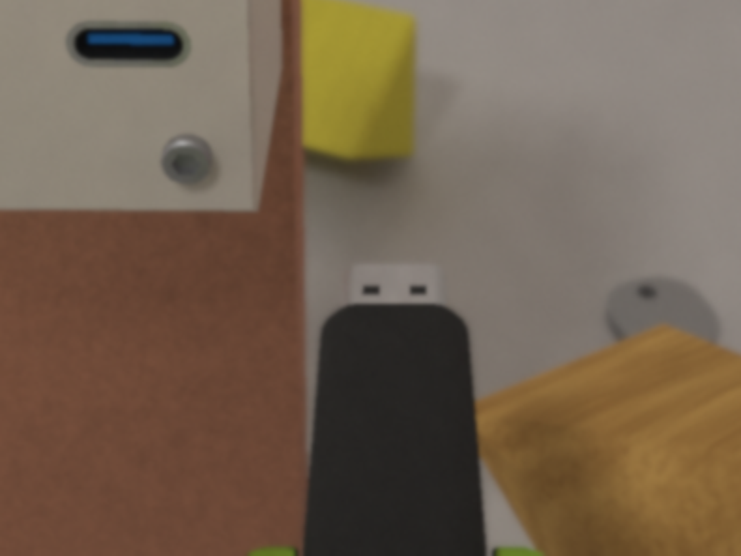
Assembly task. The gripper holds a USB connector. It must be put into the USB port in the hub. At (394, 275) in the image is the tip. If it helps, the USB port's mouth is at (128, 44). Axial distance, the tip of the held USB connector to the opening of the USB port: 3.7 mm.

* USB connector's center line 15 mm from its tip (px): (394, 420)
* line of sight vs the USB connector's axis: 39°
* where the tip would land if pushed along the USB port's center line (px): (394, 246)
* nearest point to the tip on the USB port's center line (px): (118, 67)
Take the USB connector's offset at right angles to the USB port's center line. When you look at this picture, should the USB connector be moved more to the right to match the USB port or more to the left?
left
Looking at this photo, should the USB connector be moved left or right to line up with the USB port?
It should be moved left.
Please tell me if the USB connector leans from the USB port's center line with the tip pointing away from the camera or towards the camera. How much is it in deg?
0°
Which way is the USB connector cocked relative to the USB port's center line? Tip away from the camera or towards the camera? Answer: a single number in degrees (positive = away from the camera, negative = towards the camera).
0
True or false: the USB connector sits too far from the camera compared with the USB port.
True
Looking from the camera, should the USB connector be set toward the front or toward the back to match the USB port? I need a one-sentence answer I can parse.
It should be set toward the front.
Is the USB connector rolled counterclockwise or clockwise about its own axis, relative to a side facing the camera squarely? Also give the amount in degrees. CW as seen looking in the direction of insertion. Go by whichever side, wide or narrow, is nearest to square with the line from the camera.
0°
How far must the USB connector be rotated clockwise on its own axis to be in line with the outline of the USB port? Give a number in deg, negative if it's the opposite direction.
1
